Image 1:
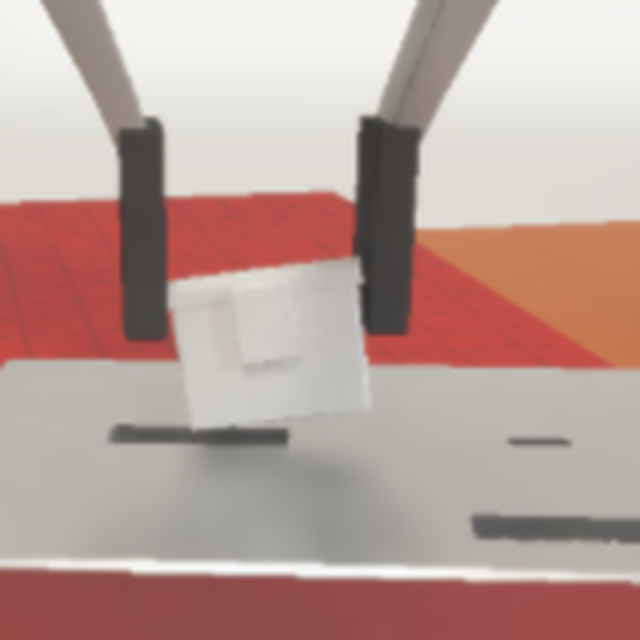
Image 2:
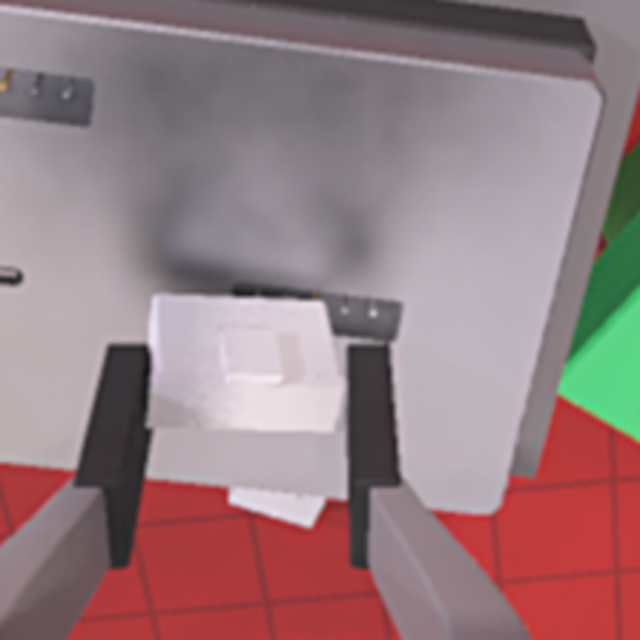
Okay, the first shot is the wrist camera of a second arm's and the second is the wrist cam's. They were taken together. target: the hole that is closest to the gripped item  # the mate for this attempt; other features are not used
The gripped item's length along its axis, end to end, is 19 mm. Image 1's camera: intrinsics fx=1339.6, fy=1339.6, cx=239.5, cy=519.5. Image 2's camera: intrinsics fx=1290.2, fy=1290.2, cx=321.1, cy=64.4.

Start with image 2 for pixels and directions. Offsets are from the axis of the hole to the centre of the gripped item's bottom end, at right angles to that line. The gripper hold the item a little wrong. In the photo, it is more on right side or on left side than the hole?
Left side
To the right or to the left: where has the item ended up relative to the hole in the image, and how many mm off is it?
To the left, 11.1 mm
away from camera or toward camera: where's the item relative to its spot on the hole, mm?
toward camera, 1.2 mm
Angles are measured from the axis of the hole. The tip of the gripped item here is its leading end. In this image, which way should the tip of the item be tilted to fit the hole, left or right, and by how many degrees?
Right, 9 degrees
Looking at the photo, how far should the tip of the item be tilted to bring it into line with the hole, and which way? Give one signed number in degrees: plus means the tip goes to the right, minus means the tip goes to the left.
9°
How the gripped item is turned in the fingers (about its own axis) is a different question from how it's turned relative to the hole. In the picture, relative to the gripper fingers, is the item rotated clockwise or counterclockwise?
It's rotated clockwise.
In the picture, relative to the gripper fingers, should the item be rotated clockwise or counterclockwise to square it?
It should be rotated counterclockwise.
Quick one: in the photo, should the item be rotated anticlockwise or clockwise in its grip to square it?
It should be rotated anticlockwise in its grip.
